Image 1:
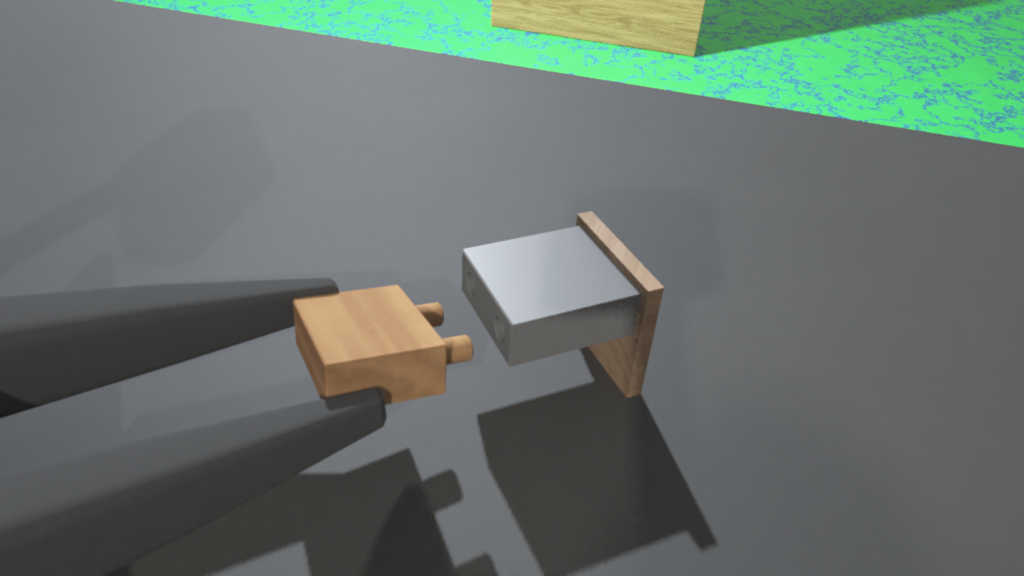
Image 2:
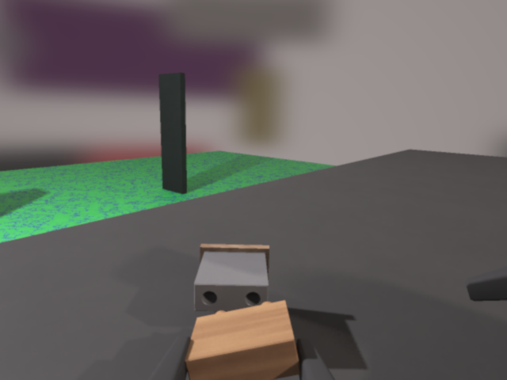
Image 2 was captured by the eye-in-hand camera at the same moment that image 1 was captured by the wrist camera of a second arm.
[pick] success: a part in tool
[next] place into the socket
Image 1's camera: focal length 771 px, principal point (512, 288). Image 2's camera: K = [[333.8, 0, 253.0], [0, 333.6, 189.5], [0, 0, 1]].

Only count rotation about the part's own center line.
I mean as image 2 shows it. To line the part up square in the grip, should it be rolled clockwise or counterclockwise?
Clockwise
